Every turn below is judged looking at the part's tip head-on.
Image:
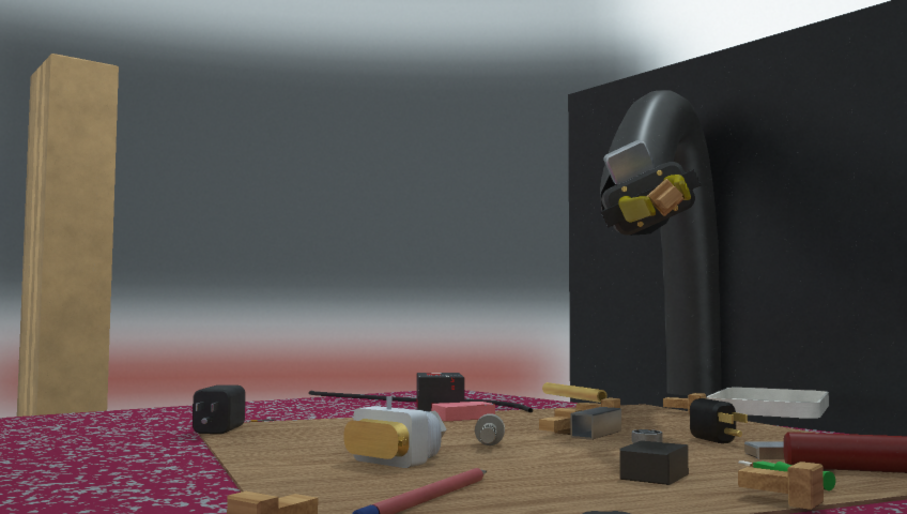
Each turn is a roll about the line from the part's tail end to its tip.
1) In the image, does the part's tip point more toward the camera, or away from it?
toward
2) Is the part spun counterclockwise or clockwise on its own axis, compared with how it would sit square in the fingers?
counterclockwise
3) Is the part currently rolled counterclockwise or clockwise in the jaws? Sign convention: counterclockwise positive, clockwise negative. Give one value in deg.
18
